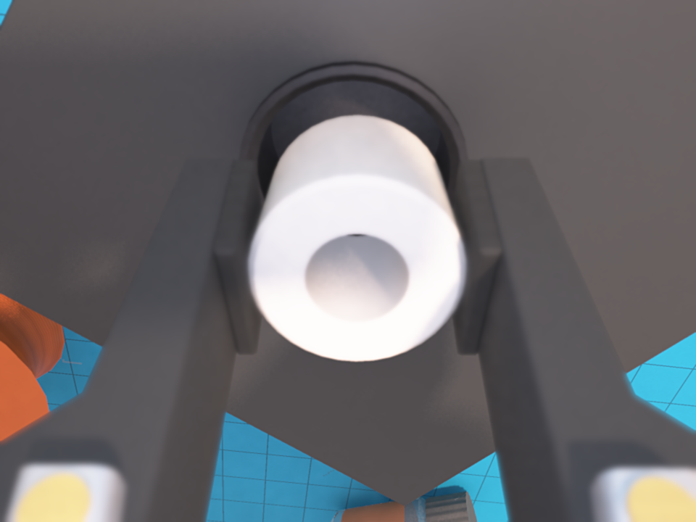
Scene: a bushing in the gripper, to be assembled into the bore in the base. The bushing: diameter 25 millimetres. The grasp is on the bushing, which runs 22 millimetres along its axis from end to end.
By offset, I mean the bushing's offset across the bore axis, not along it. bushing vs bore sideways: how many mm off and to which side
0.7 mm, right

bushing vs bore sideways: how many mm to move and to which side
0.7 mm, left

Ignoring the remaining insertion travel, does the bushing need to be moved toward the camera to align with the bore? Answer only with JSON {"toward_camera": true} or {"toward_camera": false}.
{"toward_camera": false}

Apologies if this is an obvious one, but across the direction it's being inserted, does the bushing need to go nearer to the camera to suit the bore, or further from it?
further

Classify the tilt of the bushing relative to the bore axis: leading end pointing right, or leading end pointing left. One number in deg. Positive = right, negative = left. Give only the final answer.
-0.9

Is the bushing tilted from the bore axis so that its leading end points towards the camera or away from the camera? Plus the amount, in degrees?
6.1° away

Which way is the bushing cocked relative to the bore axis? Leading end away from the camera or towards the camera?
away

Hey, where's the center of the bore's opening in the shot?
(353, 180)

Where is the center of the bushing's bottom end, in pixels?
(357, 199)

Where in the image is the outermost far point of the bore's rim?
(349, 258)

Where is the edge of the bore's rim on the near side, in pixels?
(357, 84)

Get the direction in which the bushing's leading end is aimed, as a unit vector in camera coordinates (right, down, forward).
[0.01, -0.50, 0.86]

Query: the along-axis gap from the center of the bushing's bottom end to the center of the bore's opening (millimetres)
7.4

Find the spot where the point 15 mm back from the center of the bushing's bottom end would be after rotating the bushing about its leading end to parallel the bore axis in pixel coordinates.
(354, 260)

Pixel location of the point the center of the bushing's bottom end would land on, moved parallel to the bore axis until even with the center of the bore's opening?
(358, 175)
